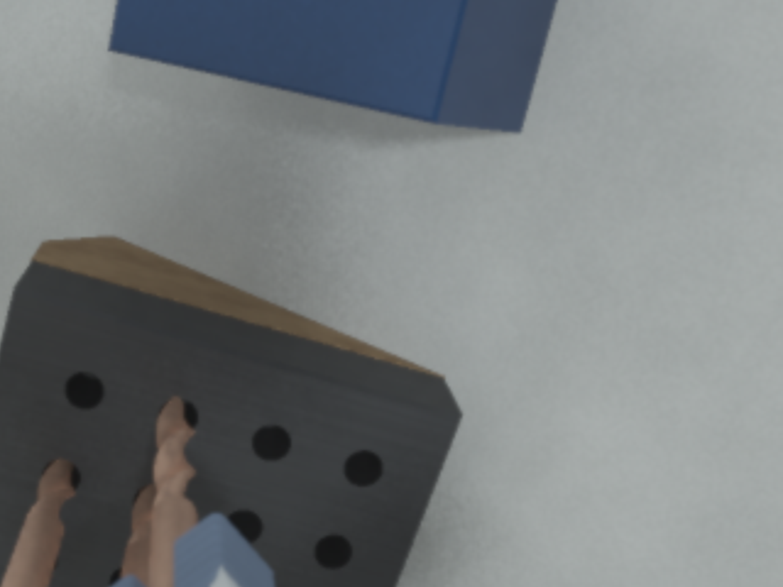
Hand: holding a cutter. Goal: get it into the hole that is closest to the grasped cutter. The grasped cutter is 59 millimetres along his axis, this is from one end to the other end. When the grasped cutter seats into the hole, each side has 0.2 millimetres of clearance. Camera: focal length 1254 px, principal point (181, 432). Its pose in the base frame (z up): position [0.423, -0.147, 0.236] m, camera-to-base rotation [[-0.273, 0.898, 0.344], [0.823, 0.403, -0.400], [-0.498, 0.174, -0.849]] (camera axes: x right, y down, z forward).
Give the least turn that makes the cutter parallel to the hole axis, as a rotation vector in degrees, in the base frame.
[3, -1, 1]
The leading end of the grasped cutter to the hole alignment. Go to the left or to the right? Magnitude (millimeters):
right, 0.5 mm
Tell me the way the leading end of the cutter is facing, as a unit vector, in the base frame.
[-0.03, -0.52, -0.85]
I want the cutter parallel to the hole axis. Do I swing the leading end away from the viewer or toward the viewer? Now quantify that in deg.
away, 2°
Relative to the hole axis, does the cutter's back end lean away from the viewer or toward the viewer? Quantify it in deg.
away, 2°
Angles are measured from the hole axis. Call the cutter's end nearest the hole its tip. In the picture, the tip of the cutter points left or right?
left
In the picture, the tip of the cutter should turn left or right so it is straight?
right
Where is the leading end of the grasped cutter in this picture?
(175, 413)
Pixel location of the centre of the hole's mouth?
(178, 417)
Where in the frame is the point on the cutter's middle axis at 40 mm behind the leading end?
(173, 542)
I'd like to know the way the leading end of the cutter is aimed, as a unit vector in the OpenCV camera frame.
[0.00, -0.38, 0.92]
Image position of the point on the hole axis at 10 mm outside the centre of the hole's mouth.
(175, 441)
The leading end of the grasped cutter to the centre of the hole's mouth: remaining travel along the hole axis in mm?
0.3 mm
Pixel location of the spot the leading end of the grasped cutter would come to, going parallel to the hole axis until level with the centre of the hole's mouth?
(175, 413)
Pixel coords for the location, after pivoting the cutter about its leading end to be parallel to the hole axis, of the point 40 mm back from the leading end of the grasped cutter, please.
(160, 530)
